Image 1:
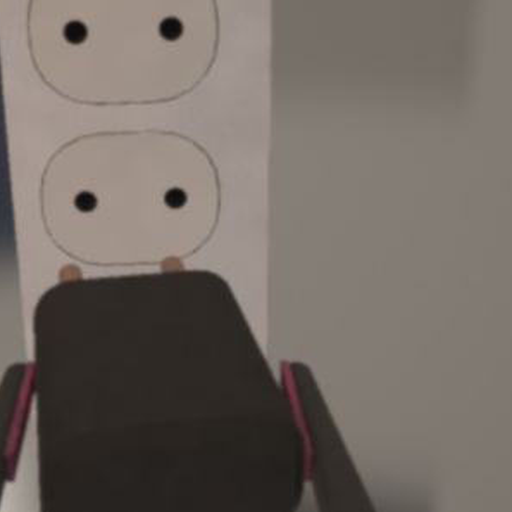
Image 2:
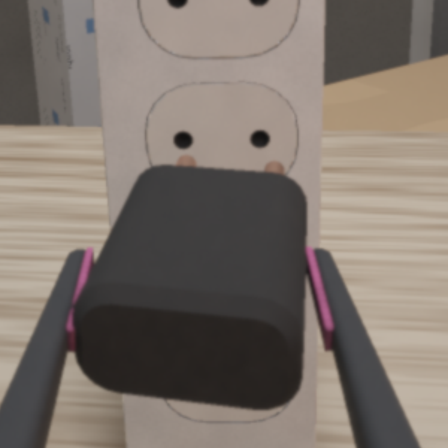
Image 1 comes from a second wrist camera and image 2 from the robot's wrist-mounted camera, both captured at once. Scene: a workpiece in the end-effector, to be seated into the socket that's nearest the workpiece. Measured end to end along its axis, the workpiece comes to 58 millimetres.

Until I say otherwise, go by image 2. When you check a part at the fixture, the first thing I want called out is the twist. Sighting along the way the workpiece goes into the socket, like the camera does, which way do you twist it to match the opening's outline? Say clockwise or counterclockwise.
counterclockwise
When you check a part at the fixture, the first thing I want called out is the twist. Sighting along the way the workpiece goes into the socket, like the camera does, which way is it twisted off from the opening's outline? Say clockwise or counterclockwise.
clockwise
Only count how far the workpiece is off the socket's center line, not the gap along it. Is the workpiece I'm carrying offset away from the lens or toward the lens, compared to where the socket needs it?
It's offset toward the lens.
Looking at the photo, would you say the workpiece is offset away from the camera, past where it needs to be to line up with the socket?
No
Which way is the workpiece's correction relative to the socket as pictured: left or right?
Left
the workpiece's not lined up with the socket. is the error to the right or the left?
to the right
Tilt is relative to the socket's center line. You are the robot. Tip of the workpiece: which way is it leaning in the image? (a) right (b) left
a
